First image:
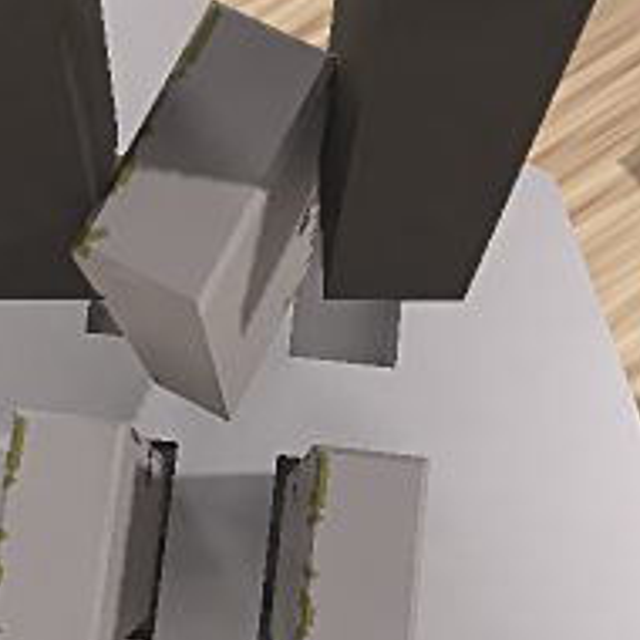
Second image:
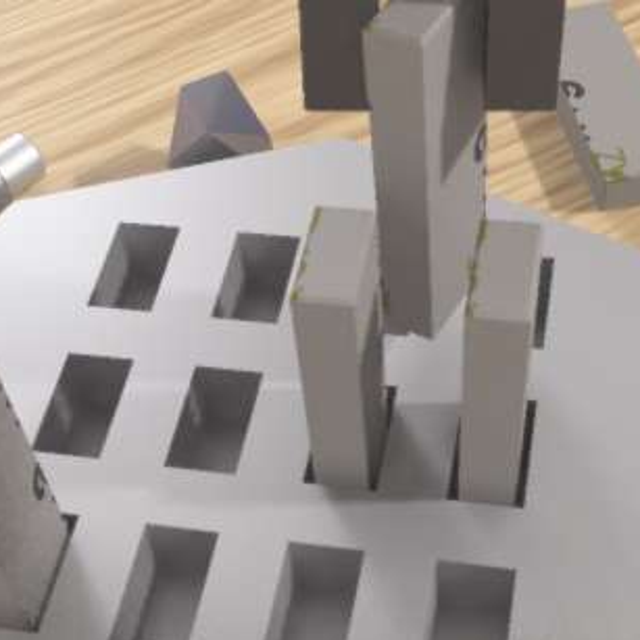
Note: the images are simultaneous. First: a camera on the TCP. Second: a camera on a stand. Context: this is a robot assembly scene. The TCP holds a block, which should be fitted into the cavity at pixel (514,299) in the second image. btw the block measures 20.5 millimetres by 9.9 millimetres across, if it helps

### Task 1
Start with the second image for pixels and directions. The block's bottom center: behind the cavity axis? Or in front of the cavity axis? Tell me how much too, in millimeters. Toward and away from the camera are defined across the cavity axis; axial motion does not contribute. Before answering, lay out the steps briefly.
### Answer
The second image: bottom at [435, 298], cavity at [514, 299]
The first image: bottom at [232, 327], cavity at [350, 269]
Let g be the gap along the axis, d the offset away from the second image's camera, and s the offset to the right in the second image
s ≈ -15.0 mm
In the second image it looks -0.5 mm out along the axis: 0.68 g + 0.73 d + 0.03 s = -0.5
In the first image it looks -11.8 mm out along the axis: 0.24 g + 0.9 d + 0.37 s = -11.8
Solving: g = 10.3 mm, d = -9.7 mm
Final answer: in front, 9.7 mm

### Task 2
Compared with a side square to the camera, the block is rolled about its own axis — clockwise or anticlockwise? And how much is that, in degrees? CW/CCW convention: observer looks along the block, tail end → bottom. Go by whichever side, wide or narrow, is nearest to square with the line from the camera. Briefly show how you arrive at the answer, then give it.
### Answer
Across its bottom, its midline runs from [416, 290] to [455, 305]
Square to the camera, that would run from [413, 299] to [458, 296]
So it's rolled about 30° clockwise
Final answer: clockwise, 30 degrees

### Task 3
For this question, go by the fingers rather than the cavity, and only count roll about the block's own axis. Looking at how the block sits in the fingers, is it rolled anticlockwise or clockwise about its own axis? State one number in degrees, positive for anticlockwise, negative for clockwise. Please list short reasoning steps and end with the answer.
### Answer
Across its bottom, its midline runs from [416, 290] to [455, 305]
Square in the fingers, that would run from [413, 298] to [458, 297]
So it's rolled about 27° clockwise
Final answer: -27

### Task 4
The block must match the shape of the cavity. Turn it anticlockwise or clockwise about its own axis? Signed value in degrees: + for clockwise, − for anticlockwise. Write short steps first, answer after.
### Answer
Across its bottom, its midline runs from [416, 290] to [455, 305]
Matched to the cavity, that would run from [413, 296] to [458, 299]
So it's rolled about 21° clockwise
Final answer: -21

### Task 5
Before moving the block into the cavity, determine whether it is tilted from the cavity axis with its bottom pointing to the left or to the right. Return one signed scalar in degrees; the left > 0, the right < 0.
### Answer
-1
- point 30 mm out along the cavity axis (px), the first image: [377, 206]
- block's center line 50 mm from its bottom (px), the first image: [214, 205]
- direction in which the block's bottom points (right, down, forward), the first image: [0.04, 0.24, 0.97]
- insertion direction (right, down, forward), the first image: [0.02, 0.23, 0.97]
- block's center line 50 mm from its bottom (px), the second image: [428, 71]
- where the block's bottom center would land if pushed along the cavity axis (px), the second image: [435, 335]
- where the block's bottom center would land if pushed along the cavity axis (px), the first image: [233, 341]

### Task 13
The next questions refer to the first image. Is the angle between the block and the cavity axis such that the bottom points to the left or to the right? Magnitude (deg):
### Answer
right, 1 degree

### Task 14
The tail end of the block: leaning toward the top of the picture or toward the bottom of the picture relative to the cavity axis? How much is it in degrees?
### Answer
up, 1 degree
